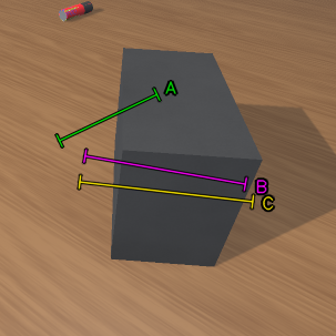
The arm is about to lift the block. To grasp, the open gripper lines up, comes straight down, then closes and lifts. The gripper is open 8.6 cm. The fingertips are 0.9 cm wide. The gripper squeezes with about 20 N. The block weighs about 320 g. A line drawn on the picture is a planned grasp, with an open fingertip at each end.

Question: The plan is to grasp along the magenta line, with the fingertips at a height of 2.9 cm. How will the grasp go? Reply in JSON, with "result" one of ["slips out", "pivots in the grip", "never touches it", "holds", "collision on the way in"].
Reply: {"result": "holds"}
